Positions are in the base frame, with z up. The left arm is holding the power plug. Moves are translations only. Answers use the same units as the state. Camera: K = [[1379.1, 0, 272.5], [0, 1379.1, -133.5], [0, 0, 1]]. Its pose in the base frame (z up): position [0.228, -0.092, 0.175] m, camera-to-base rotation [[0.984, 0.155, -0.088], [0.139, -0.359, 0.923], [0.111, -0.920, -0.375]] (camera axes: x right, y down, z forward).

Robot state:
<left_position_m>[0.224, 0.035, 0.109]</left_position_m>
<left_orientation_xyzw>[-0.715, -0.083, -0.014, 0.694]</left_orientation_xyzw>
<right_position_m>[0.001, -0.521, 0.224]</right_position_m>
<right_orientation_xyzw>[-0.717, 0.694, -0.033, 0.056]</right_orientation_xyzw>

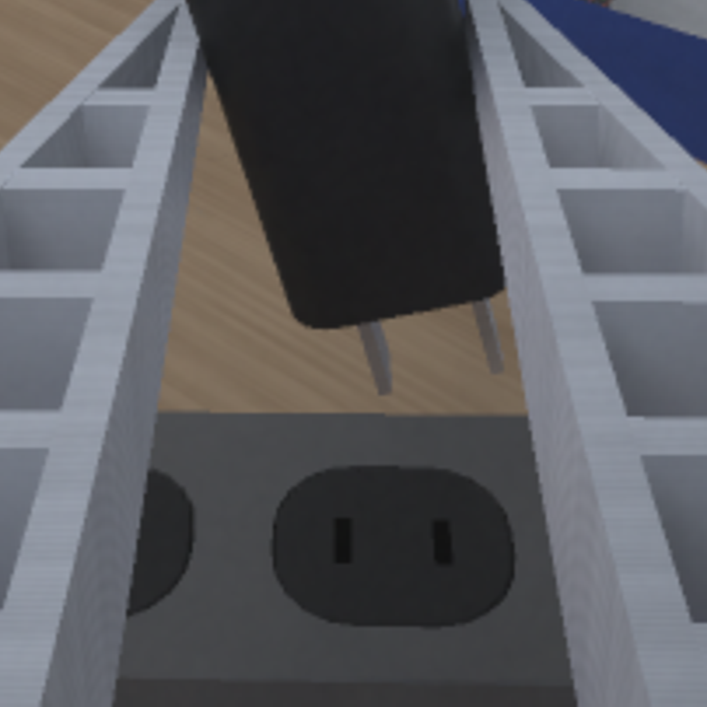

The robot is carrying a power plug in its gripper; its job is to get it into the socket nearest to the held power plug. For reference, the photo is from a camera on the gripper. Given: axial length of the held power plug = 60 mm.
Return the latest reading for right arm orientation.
[-0.717, 0.694, -0.033, 0.056]
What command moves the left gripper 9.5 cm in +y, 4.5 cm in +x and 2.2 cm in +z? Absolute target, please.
[0.269, 0.130, 0.131]
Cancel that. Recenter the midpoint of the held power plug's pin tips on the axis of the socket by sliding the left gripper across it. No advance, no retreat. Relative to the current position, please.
[-0.006, 0.007, -0.001]
